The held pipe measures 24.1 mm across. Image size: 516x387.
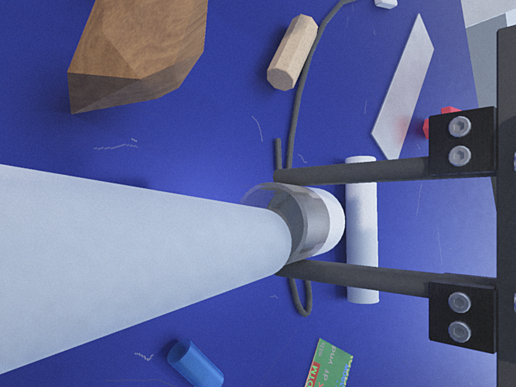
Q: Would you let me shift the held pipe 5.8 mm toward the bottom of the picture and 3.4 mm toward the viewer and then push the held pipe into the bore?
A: Not yet. That move goes the wrong way. Swing the held pipe's rear end 10° away from the viewer, pivoting on its tip. Move the held pipe 5.8 mm toward the top of the picture and 3.4 mm toward the viewer. Then push it straight in.
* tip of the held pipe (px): [258, 242]
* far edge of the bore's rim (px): [237, 228]
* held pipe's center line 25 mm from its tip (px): [225, 245]
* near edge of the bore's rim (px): [303, 220]
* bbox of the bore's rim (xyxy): [237, 186, 303, 262]
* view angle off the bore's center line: 30°
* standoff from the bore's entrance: 2.8 mm
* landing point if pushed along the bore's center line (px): [262, 241]
